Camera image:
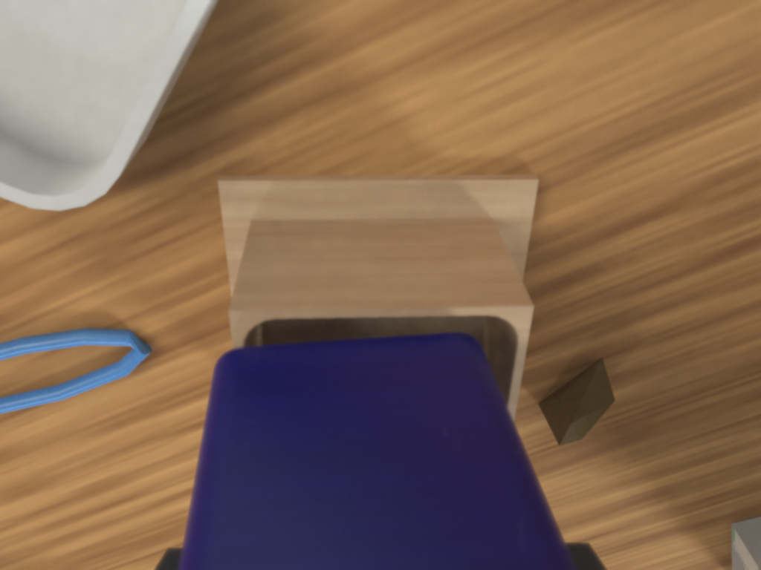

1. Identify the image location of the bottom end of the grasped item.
(353, 441)

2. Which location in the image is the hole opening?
(380, 421)

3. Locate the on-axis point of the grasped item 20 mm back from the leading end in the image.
(364, 543)

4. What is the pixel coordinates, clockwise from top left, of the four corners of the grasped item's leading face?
(209, 348), (485, 329), (468, 515), (241, 537)

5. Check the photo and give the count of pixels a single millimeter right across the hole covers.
6.0

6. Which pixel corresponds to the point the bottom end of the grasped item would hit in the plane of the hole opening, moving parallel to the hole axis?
(353, 429)

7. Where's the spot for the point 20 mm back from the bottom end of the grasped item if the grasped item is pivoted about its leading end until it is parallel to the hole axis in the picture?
(357, 546)

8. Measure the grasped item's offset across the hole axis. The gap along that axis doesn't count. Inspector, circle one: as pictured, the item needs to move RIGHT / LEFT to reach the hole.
Right

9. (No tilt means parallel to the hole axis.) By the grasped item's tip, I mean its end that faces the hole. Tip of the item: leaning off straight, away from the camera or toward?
Away

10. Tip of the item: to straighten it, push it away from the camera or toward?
Toward

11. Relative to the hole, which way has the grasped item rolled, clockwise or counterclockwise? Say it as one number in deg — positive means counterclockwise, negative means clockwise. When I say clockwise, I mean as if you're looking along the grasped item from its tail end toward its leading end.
1

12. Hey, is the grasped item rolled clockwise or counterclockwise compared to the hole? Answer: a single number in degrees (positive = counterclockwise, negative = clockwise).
1

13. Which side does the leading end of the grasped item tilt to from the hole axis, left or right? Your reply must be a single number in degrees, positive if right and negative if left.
-3

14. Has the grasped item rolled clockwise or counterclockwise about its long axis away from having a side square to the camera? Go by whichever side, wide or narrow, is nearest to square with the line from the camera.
clockwise

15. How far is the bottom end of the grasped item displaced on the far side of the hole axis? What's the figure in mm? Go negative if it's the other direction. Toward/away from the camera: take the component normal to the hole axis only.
1.4

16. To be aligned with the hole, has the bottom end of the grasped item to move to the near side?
yes
